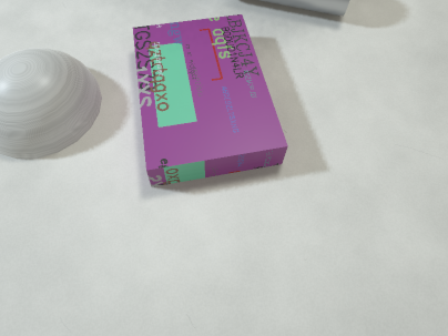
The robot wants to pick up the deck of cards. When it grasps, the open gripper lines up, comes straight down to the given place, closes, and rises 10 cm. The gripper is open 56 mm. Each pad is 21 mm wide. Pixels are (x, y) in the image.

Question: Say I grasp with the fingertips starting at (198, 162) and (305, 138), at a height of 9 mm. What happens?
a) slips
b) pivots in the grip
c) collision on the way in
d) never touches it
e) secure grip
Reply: c
